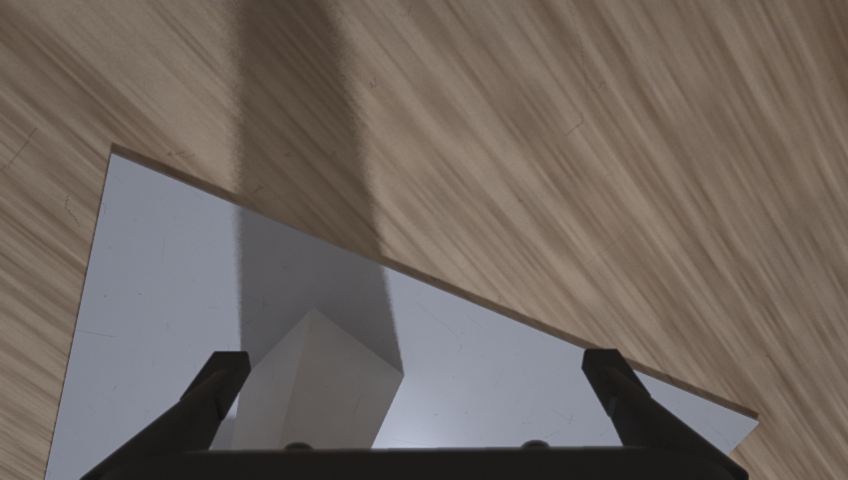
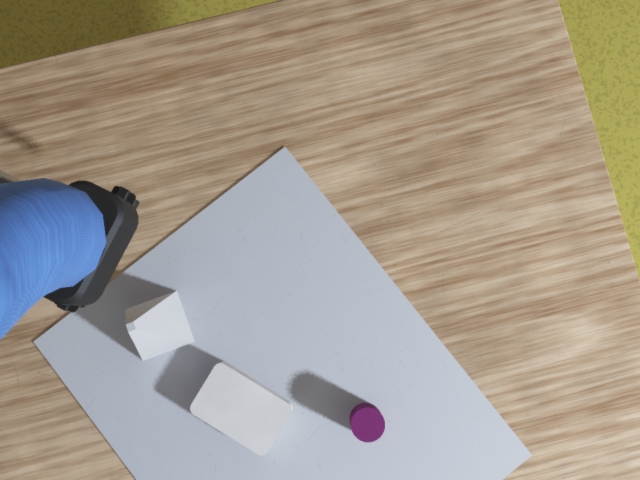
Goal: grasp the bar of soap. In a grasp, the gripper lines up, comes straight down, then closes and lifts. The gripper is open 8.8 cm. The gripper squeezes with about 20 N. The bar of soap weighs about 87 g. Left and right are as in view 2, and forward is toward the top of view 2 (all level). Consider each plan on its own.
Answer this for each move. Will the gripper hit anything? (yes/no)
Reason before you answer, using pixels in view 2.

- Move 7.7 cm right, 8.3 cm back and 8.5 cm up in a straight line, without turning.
Path of the gripper's tip: [108, 252] to [175, 350]
Height above the table: 6.5 cm to 14.9 cm
Nothing is in the way.
Answer: no

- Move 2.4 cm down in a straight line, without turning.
Path of the gripper's tip: [108, 252] to [115, 255]
Height above the table: 6.5 cm to 4.0 cm
Nothing is in the way.
Answer: no

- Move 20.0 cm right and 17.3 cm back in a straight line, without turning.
Path of the gripper's tip: [108, 252] to [333, 450]
Height above the table: 6.5 cm to 6.5 cm
After 3.3 cm, the body of the gripper hits the pyramid at [125, 324].
Answer: yes

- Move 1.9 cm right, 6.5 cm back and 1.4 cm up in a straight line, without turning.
Path of the gripper's tip: [108, 252] to [124, 325]
Height above the table: 6.5 cm to 7.8 cm
Nothing is in the way.
Answer: no
